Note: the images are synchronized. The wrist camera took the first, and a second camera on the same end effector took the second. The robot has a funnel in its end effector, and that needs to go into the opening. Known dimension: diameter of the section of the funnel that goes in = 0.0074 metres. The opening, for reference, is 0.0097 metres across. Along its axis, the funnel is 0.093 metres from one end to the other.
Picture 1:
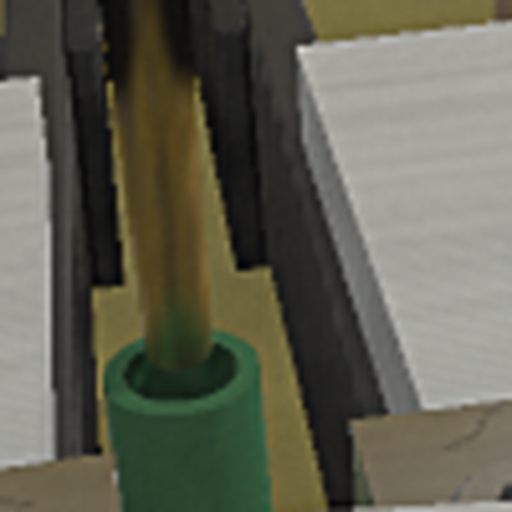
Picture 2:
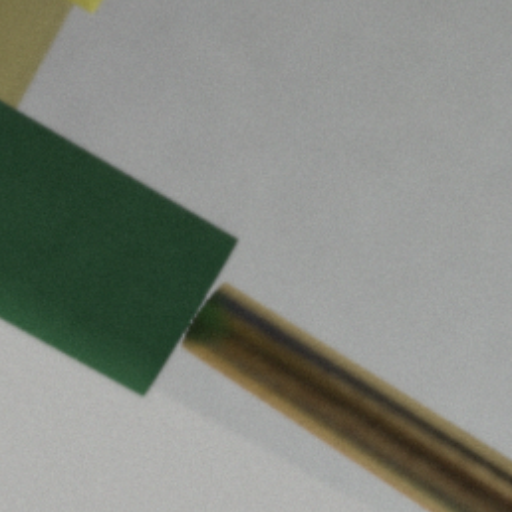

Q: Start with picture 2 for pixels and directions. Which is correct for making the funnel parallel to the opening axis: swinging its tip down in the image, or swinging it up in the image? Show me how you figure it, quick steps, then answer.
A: Tip at (204,315)
20 mm back along its center line: (432,461)
If it were straight, that would be at (437,447)
The difference has a component of 14.6 px down in the image
At about 13.22 px/mm, that's 14.6 / 13.22 = 1.1 mm
Its rear end leans asin(1.1 / 20) = 3° that way, so its tip points up in the image
=> Down
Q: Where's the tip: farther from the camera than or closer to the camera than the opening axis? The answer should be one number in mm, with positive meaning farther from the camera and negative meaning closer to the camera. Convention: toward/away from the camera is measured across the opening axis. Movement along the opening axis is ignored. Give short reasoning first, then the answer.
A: Picture 2: tip at (204,315), opening at (191,318)
Picture 1: tip at (178,345), opening at (180,369)
Let g be the gap along the axis, d the offset away from picture 2's camera, and s the offset downward in picture 2
s ≈ -0.7 mm
In picture 2 it looks 0.7 mm out along the axis: 1.0 g - 0.02 d = 0.7
In picture 1 it looks 2.0 mm out along the axis: 0.85 g + 0.51 d - 0.14 s = 2.0
Solving: g = 0.7 mm, d = 2.5 mm
=> 2.5
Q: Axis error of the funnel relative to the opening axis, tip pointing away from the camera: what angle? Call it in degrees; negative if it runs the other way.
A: 11
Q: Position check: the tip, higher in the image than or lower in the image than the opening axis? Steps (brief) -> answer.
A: Tip at (204,315), opening at (191,318)
Gap along the axis ≈ 0.7 mm
Pushed straight in, it lands at (195,310)
Its miss has a component of 8.9 px up in the image
Scale that way ≈ 13.71 px/mm
Offset = 8.9 / 13.71 = 0.6 mm
=> Higher
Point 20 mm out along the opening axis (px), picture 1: (158,153)
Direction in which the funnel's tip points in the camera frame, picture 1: [0.06, 0.89, 0.45]
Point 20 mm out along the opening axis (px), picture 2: (429,452)
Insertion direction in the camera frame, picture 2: [-0.82, -0.50, -0.27]
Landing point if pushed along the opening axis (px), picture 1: (179,353)
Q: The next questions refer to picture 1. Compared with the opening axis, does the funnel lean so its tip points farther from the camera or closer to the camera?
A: Farther
